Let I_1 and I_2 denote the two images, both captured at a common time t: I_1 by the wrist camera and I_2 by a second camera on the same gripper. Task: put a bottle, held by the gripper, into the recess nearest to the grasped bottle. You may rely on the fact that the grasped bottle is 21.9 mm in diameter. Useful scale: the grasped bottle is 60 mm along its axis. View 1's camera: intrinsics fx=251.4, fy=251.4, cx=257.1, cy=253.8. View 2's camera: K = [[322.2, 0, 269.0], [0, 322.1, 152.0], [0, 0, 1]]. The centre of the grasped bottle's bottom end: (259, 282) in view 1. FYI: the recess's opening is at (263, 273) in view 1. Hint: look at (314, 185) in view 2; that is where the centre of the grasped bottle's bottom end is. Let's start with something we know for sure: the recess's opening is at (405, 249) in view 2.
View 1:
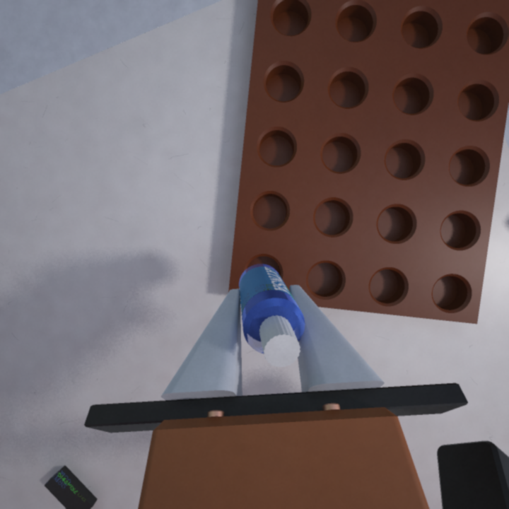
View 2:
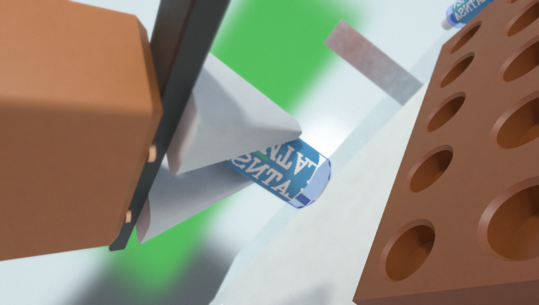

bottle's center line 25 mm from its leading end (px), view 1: (266, 302)
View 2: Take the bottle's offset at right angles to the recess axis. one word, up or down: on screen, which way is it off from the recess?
down
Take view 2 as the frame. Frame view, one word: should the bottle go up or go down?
up
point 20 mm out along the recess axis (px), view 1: (263, 277)
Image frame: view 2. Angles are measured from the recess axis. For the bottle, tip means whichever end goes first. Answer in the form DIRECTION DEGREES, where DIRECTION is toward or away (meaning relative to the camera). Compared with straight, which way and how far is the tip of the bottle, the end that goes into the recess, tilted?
away 12
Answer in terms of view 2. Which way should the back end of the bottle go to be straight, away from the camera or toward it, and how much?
Away from the camera, 12 degrees.
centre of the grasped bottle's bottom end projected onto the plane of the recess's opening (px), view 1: (260, 273)
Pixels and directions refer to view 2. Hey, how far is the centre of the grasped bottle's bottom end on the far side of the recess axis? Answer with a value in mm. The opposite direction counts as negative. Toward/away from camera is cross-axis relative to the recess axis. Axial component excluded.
1.5
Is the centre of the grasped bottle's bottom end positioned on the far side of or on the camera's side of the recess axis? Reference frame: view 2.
far side
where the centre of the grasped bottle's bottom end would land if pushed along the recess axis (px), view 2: (400, 251)
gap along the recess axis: 41.0 mm
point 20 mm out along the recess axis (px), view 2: (363, 216)
